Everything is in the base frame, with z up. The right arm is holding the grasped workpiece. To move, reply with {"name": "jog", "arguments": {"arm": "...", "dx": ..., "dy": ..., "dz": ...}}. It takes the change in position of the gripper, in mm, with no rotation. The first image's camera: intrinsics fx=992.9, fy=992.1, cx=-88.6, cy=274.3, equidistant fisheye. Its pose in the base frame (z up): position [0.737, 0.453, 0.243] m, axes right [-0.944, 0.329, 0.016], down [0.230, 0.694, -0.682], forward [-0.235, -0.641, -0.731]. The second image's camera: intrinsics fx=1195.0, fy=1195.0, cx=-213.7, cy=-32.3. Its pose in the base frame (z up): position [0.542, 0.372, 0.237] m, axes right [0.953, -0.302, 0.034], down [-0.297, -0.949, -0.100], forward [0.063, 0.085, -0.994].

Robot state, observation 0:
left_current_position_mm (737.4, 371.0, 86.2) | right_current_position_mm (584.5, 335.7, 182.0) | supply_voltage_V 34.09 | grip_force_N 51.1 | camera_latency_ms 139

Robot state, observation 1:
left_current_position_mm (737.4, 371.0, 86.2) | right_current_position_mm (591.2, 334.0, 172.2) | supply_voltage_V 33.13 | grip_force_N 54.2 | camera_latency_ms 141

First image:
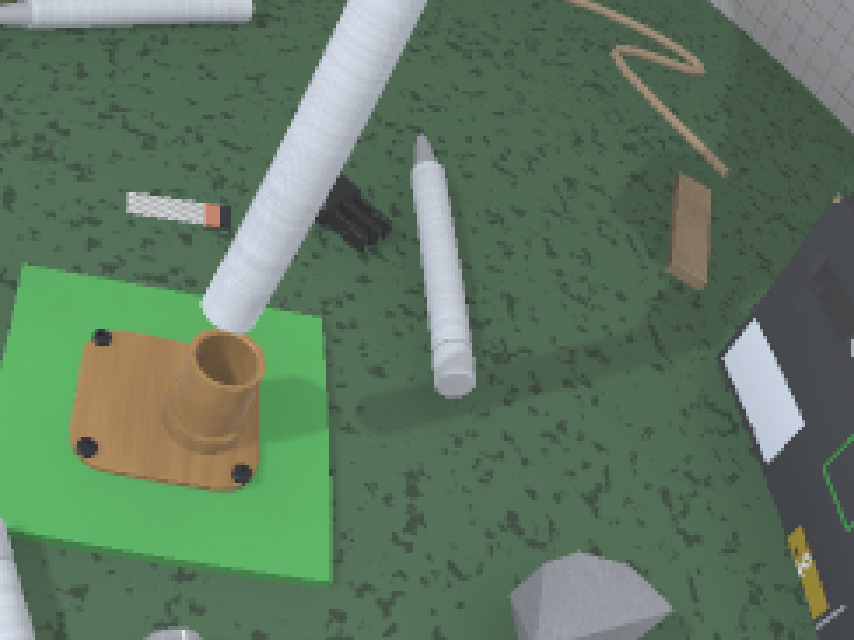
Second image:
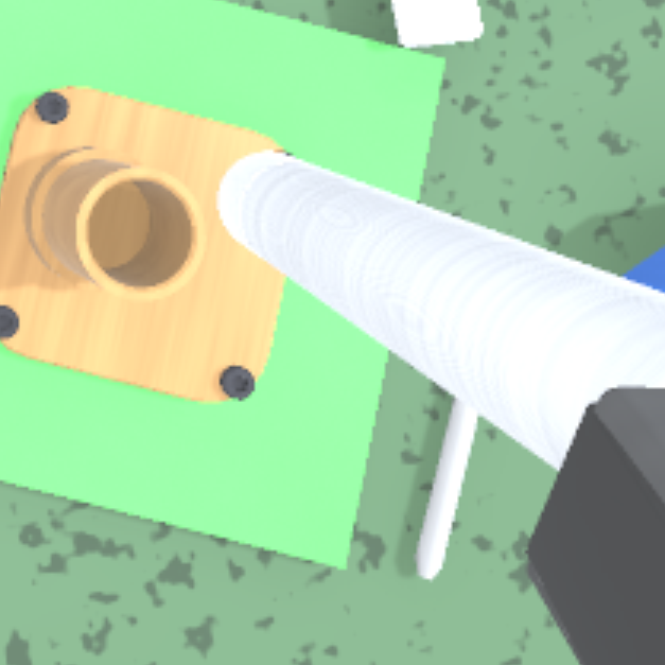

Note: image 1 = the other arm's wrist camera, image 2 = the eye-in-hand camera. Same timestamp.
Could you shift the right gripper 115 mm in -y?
{"name": "jog", "arguments": {"arm": "right", "dx": 0.0, "dy": -115.0, "dz": 0.0}}
